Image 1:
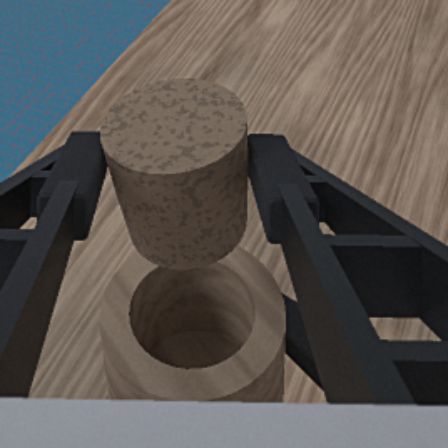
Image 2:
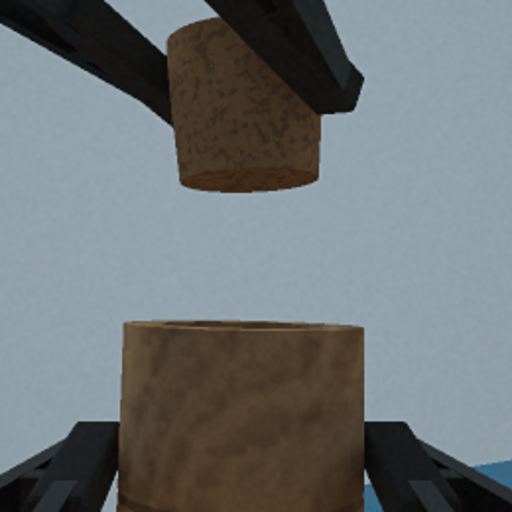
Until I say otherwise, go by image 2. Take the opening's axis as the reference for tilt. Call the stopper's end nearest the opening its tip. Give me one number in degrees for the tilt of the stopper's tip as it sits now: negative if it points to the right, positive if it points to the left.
-3°
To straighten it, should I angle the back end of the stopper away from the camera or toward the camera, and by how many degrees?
Toward the camera, 3 degrees
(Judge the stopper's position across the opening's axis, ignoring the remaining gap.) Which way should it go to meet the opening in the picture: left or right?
Left
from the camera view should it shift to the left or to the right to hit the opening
to the left
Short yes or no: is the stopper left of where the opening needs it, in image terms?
No
